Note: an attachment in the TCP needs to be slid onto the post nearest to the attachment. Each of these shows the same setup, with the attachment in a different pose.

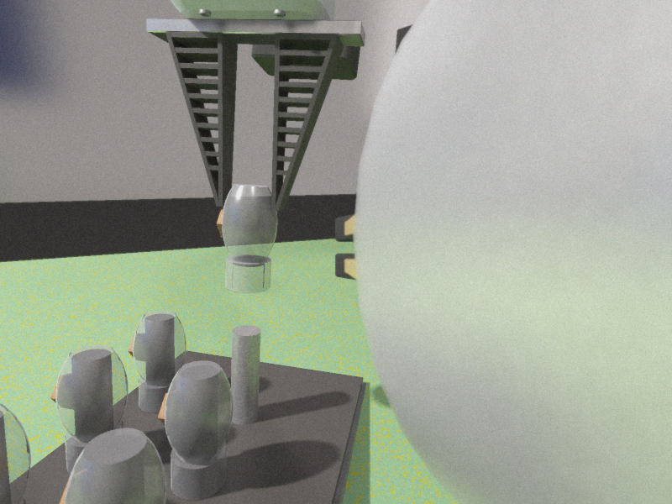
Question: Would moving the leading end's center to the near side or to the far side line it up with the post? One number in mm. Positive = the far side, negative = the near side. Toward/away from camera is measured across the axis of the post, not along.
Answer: 0.0
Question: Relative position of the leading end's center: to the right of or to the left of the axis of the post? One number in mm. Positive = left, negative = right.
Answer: 0.0
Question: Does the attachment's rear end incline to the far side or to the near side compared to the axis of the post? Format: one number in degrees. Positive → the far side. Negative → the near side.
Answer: 0
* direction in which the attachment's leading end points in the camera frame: [-0.07, 0.98, 0.19]

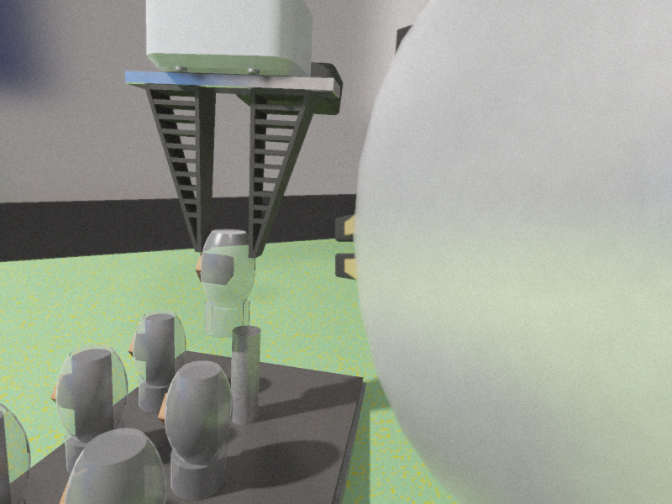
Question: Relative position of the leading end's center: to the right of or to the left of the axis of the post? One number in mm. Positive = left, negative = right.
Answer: +10.1
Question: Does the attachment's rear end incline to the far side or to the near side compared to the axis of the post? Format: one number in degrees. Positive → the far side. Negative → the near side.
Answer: 0
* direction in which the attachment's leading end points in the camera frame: [-0.07, 0.98, 0.19]

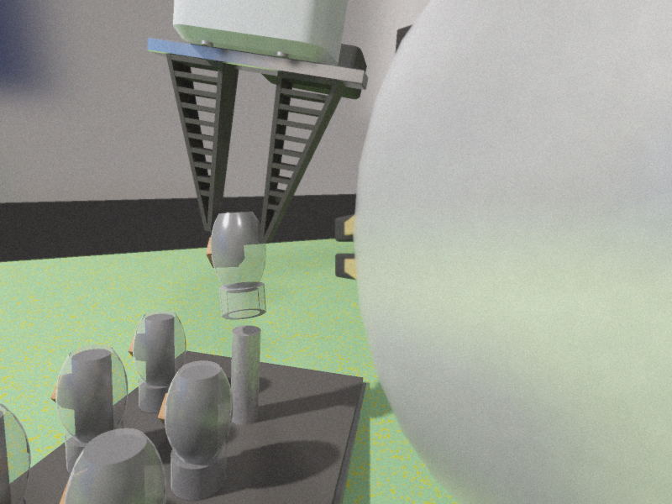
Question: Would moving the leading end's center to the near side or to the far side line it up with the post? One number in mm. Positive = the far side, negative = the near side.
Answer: +3.1
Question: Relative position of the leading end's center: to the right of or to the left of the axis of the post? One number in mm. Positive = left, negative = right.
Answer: +1.5
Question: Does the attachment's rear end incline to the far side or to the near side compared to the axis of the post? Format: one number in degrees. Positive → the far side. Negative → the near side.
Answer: +7
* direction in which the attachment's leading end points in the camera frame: [0.06, 0.99, 0.10]

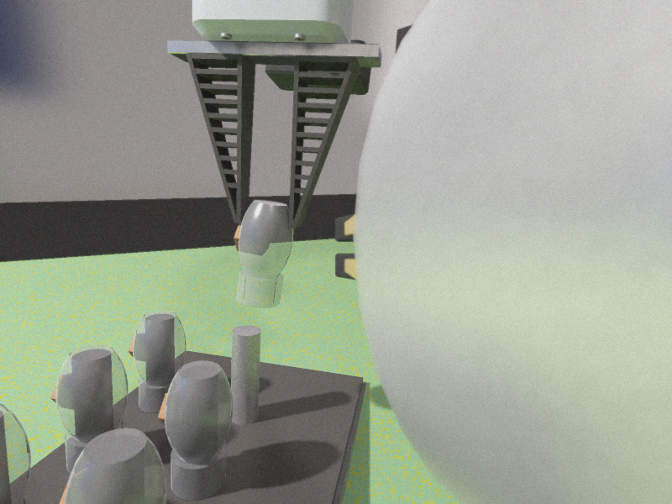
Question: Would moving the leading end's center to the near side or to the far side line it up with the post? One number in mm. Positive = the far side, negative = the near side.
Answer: -1.9
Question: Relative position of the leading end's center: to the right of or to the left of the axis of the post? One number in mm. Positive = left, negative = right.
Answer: -5.6
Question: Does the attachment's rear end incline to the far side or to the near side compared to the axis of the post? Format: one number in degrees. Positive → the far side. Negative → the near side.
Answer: -2
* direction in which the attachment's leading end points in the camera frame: [-0.16, 0.97, 0.20]

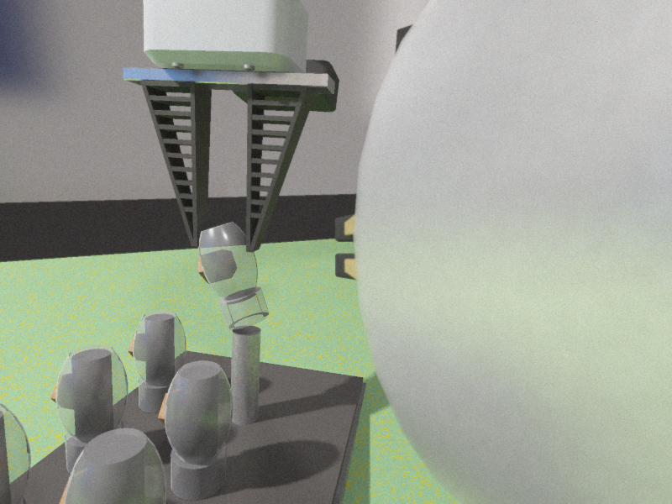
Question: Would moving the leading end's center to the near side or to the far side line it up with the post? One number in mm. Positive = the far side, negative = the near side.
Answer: -1.6
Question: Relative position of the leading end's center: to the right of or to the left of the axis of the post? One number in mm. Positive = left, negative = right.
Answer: -1.0
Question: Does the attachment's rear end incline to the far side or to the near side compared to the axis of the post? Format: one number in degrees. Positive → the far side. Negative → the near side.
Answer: +5
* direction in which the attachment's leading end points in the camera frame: [0.28, 0.95, 0.16]

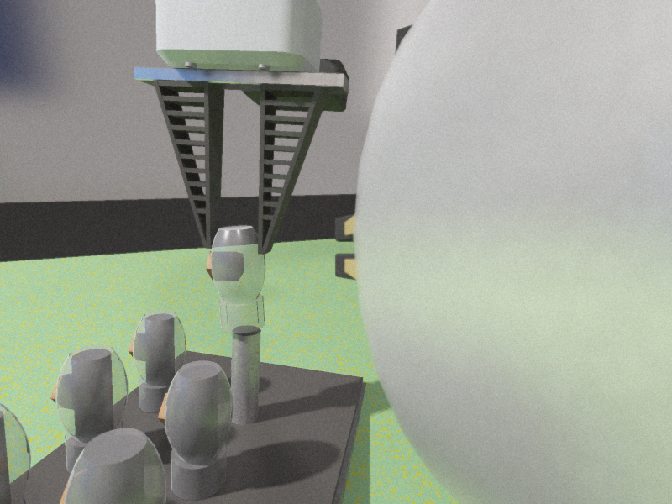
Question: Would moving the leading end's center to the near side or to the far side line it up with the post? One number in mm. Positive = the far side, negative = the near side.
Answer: -0.6
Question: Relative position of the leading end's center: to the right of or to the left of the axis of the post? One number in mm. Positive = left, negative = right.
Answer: +1.8
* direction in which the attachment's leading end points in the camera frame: [0.03, 0.98, 0.20]

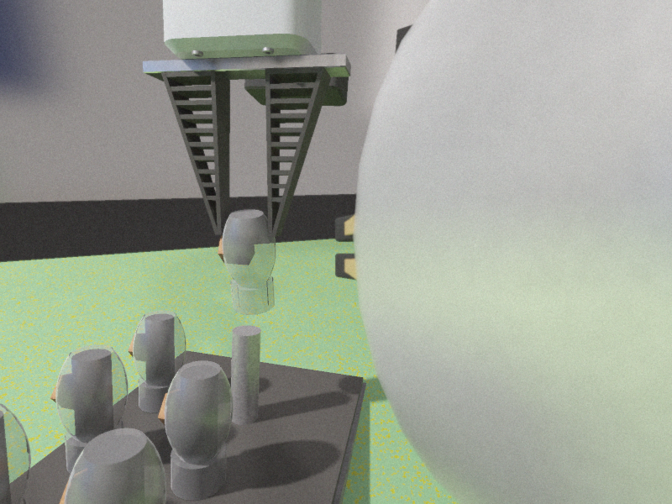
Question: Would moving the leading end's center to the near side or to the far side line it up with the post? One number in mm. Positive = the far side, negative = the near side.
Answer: -11.4
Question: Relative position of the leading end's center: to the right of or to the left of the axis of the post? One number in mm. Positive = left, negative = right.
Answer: -3.5
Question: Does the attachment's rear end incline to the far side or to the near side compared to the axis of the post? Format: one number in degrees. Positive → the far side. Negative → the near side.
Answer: -10
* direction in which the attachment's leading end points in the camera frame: [0.00, 0.93, 0.37]

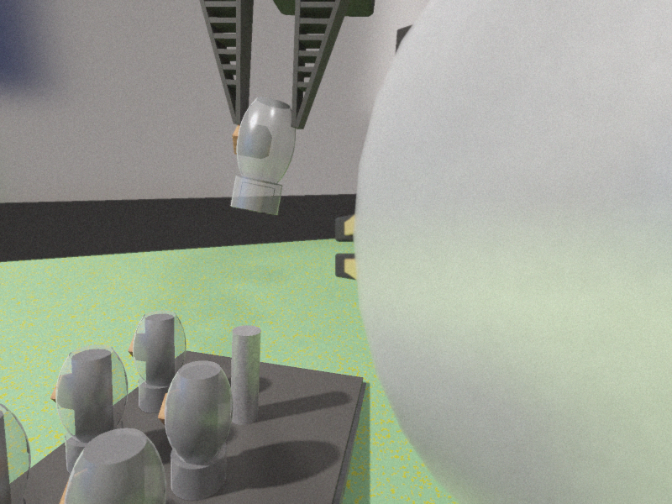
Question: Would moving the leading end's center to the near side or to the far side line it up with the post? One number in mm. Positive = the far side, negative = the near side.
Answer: +5.6
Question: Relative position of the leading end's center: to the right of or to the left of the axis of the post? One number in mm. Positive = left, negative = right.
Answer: -1.9
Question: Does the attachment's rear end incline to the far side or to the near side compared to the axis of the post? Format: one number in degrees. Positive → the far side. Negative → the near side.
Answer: +4
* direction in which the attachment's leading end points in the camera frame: [-0.19, 0.98, 0.08]
